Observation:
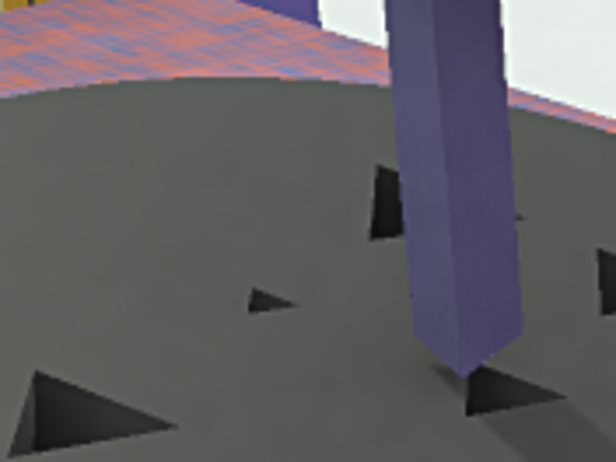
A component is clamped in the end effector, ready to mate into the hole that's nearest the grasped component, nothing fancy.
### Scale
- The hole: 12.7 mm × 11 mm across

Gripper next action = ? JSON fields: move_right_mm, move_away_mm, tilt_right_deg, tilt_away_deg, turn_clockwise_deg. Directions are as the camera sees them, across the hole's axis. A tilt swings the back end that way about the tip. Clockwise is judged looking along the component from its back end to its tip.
{"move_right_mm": 4.1, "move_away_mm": -2.8, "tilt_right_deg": 10, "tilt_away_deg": -1, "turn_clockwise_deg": 27}
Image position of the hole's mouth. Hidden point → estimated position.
(501, 390)
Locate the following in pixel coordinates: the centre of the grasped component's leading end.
(466, 350)
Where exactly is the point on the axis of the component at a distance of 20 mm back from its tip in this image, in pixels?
(453, 178)
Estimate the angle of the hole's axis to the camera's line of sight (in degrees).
61
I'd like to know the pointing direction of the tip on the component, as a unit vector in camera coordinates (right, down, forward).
[-0.02, 0.86, 0.51]
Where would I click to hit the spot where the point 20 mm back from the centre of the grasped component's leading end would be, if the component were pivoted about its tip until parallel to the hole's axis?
(485, 181)
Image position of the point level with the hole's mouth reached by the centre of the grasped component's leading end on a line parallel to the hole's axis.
(464, 373)
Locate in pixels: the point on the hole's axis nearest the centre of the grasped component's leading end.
(503, 367)
